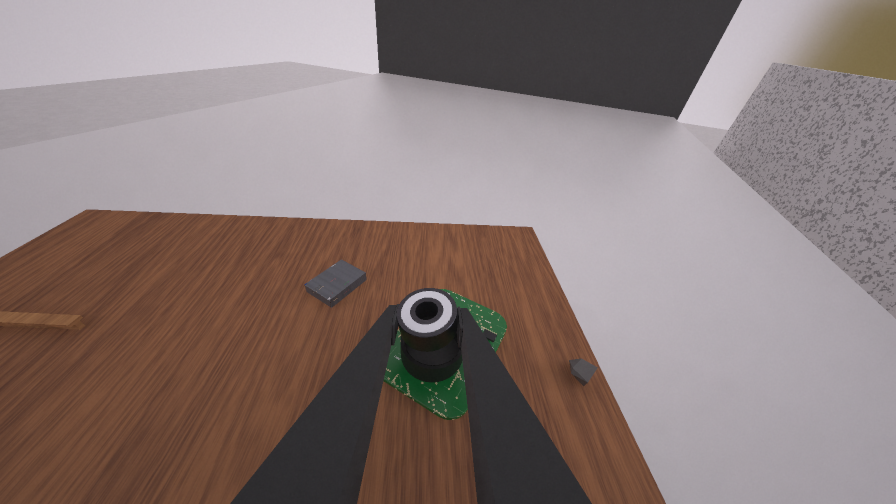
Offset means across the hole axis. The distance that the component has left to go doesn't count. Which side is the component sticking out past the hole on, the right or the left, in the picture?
left
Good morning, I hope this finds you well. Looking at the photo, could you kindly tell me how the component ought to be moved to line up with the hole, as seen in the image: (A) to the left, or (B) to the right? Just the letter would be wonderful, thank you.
B
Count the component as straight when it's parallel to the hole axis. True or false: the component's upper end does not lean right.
true
